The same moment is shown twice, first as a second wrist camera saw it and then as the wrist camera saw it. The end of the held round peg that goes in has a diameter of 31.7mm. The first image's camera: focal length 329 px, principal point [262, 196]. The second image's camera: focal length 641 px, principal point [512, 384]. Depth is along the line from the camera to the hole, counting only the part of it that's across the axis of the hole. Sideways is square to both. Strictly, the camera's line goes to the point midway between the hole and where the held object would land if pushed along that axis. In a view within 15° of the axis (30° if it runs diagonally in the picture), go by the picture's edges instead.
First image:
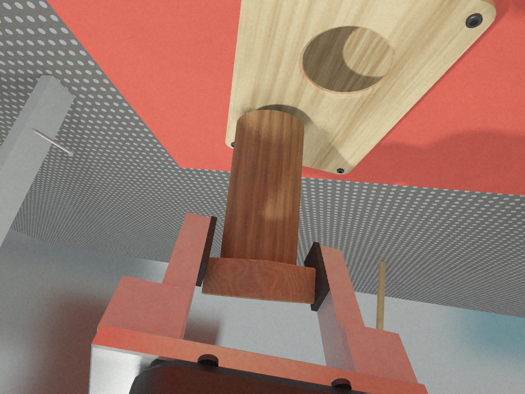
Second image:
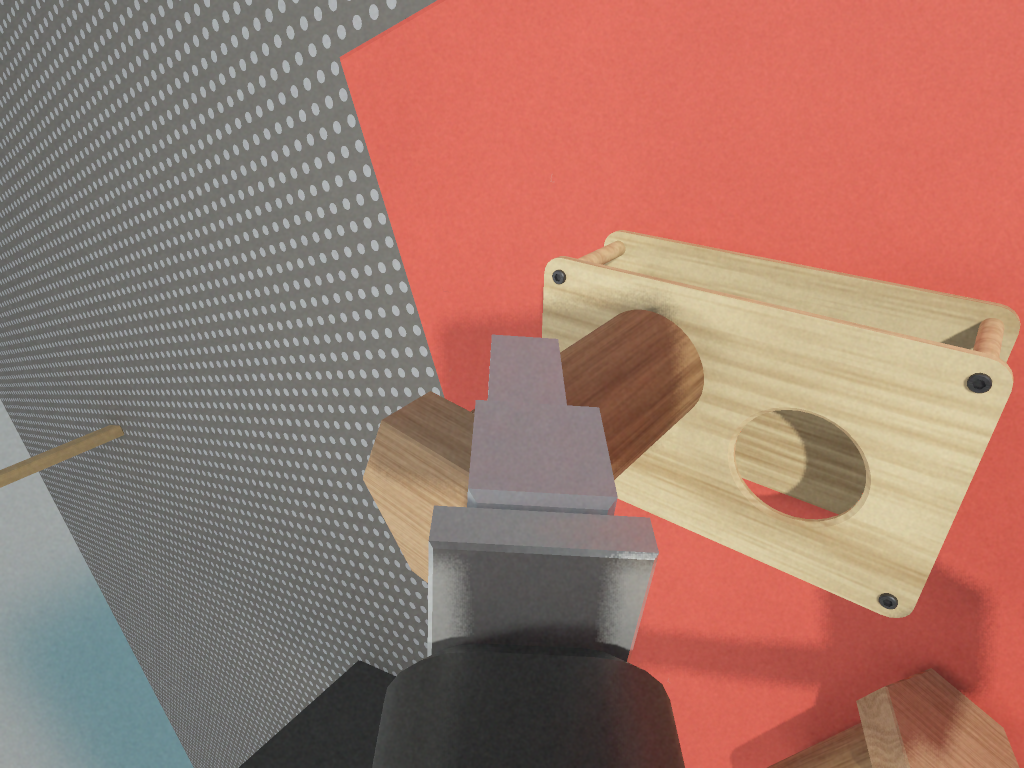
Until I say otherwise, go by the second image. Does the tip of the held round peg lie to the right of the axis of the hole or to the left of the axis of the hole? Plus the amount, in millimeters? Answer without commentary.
left, 44.7 mm
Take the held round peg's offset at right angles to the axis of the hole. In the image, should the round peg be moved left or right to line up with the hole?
Right
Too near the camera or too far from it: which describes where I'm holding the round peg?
Too near the camera.
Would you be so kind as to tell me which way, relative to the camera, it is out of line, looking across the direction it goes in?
Toward the camera
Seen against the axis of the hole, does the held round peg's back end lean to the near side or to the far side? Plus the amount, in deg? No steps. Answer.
far side, 8°
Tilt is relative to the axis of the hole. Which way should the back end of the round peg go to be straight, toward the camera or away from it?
Toward the camera, by 8°.
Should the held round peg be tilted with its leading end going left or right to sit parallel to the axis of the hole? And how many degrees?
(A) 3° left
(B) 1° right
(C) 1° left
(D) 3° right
A
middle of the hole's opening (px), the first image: [345, 66]
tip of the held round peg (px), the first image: [270, 127]
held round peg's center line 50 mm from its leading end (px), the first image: [260, 233]
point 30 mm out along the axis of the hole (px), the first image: [338, 134]
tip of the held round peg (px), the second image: [649, 365]
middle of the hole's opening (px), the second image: [794, 469]
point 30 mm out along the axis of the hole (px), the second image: [756, 533]
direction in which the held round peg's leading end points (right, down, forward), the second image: [0.67, -0.44, 0.60]
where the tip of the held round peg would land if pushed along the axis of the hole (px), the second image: [659, 356]
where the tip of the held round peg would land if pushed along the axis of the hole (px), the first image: [272, 116]
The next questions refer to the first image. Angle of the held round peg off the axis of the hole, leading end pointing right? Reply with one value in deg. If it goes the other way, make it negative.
-5
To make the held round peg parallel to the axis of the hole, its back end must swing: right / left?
left
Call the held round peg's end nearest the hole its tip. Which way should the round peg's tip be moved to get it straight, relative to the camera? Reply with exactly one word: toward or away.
away
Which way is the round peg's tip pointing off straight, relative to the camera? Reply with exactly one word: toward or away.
toward
